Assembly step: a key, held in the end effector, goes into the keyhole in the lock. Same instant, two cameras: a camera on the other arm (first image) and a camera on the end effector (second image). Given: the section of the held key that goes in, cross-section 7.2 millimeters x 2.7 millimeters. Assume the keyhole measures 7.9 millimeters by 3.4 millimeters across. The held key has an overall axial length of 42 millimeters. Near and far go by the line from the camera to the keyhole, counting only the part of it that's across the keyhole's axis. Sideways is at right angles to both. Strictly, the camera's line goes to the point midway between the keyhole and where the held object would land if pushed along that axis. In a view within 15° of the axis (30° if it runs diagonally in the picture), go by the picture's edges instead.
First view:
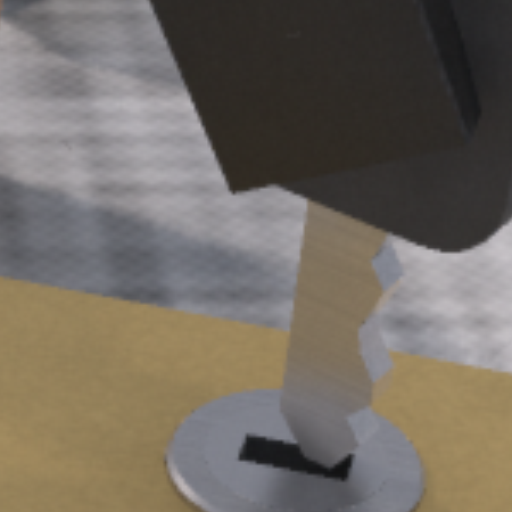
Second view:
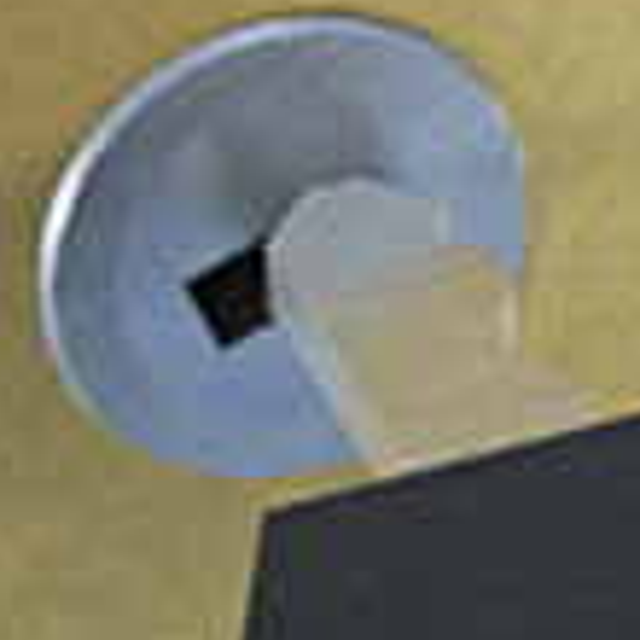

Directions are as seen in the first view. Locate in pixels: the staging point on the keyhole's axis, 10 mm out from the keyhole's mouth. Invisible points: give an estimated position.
[313, 339]

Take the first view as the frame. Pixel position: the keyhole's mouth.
[295, 457]

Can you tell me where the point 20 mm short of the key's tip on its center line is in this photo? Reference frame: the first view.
[363, 216]

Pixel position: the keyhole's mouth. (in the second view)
[296, 262]

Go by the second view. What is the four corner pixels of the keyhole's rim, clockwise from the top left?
[180, 283], [372, 171], [409, 242], [221, 352]

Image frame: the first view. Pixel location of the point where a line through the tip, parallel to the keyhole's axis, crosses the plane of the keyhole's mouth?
[327, 456]

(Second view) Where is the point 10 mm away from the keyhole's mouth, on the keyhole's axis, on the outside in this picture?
[388, 397]

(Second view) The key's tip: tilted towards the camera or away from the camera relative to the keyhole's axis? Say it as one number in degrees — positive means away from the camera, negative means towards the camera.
-3

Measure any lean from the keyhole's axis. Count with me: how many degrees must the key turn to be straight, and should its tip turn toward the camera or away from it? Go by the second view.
3 degrees, away from the camera.

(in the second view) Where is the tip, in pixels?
[337, 216]

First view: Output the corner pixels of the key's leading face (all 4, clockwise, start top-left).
[304, 456], [324, 439], [350, 450], [330, 468]

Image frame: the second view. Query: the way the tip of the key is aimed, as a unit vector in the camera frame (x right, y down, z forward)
[-0.41, -0.54, 0.74]

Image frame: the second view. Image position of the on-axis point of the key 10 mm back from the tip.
[438, 357]

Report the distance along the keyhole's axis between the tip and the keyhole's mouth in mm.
0 mm

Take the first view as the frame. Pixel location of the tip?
[327, 453]

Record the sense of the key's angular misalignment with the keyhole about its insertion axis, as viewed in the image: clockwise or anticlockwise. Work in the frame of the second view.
clockwise

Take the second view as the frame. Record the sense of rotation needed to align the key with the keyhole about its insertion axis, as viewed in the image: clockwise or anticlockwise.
anticlockwise

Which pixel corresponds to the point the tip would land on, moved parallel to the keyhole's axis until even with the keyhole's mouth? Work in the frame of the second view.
[335, 213]

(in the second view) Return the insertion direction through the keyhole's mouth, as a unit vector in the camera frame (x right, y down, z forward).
[-0.39, -0.51, 0.77]

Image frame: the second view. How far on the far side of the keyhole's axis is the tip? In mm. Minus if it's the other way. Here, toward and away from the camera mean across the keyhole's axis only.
-1

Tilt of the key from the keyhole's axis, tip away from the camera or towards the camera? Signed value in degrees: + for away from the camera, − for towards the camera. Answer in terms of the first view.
3

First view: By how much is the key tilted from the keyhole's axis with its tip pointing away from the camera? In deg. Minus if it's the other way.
3
